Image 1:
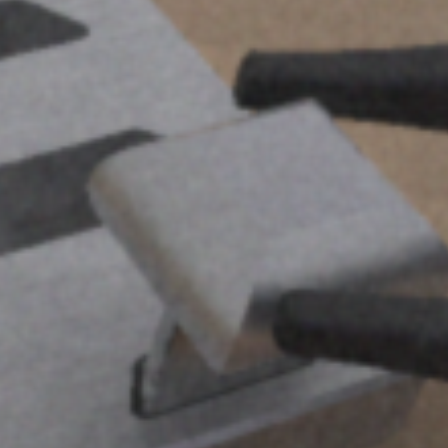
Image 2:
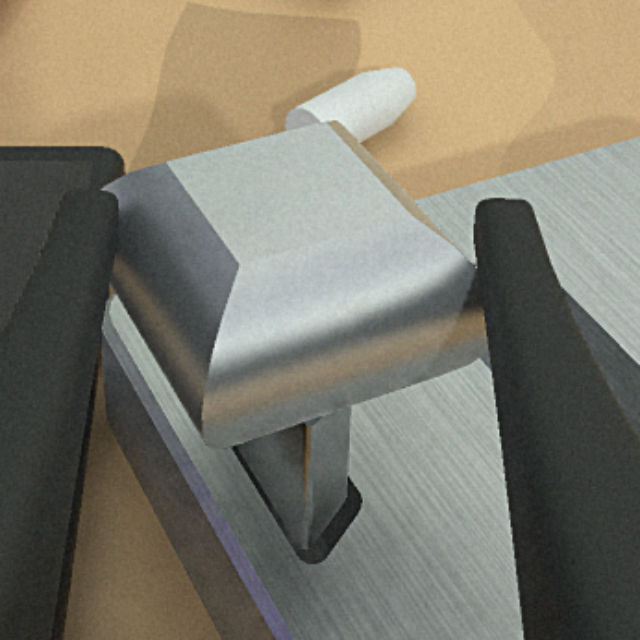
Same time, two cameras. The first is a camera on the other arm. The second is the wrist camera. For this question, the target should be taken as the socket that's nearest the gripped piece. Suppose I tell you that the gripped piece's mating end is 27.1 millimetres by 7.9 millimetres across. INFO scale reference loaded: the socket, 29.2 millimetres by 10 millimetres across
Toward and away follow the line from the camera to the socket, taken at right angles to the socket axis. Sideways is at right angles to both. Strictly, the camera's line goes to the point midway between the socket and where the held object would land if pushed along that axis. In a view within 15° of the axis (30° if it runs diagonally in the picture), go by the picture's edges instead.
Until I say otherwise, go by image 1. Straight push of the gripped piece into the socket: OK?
Yes. It's lined up and straight, so push it straight in.

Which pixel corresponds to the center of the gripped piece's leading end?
(213, 368)

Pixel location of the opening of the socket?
(211, 365)

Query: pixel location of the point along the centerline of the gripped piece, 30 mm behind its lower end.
(275, 211)

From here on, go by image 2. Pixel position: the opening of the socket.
(287, 458)

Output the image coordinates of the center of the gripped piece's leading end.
(281, 459)

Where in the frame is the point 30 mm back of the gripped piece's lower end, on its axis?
(284, 245)

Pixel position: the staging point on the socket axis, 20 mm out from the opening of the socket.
(289, 321)

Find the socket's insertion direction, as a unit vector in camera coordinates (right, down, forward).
[-0.02, 0.85, 0.53]

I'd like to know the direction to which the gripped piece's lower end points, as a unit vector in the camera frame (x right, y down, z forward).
[-0.02, 0.85, 0.53]

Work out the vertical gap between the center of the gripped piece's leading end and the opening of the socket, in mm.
0.1 mm

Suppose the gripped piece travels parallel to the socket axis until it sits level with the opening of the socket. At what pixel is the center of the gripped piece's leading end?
(281, 460)

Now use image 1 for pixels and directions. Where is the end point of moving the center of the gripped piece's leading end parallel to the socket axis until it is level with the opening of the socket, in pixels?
(213, 369)

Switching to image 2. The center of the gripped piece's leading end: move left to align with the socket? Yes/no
No

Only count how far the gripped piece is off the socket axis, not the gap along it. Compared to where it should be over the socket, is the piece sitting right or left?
left
